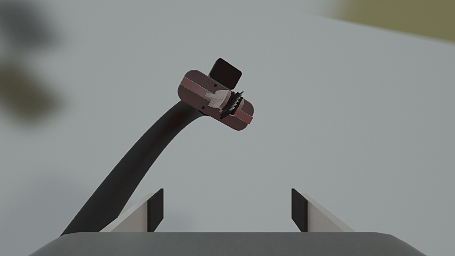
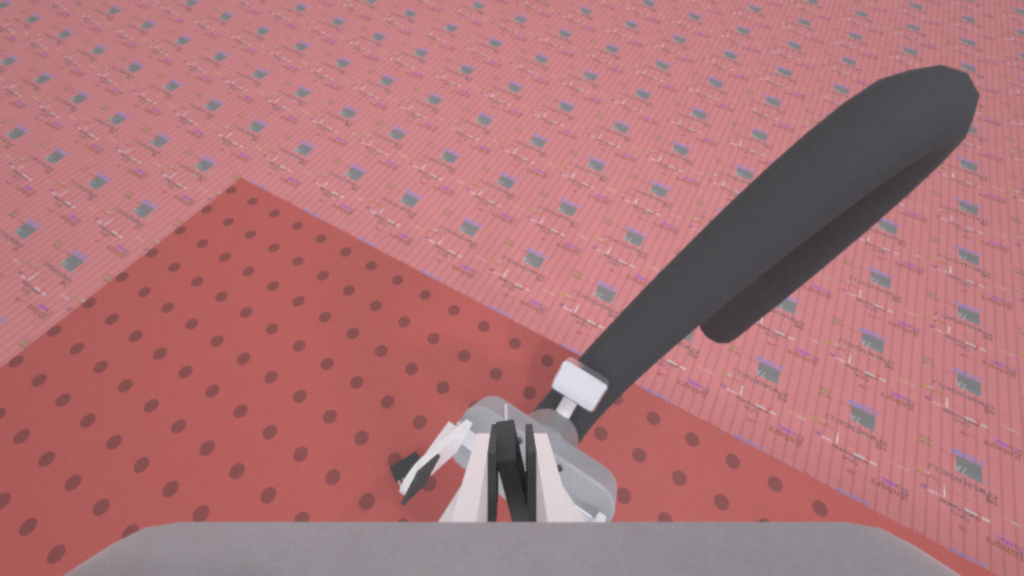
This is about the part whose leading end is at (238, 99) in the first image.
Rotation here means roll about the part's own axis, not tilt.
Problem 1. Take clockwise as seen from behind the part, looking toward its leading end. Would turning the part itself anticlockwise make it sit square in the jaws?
no
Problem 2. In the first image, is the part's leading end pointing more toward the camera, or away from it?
toward
